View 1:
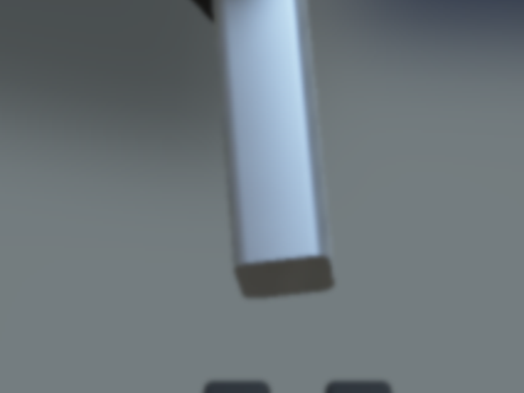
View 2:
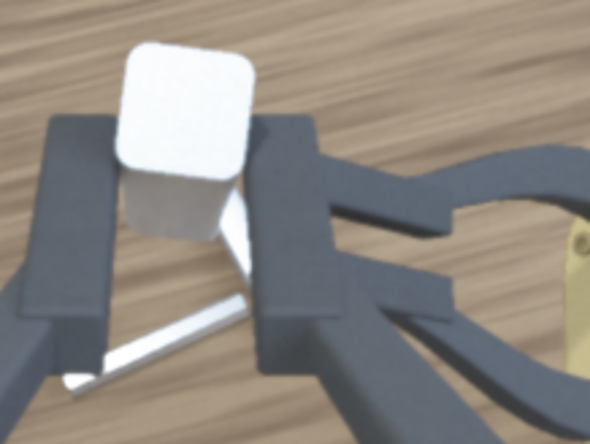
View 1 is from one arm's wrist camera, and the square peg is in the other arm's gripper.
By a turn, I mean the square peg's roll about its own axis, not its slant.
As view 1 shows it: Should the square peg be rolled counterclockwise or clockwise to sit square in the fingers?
clockwise
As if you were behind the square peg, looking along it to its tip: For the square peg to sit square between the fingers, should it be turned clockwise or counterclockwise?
counterclockwise
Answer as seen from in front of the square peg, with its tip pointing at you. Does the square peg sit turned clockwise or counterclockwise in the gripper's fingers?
counterclockwise
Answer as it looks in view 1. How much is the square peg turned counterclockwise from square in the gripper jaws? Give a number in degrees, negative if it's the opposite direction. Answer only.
7.3
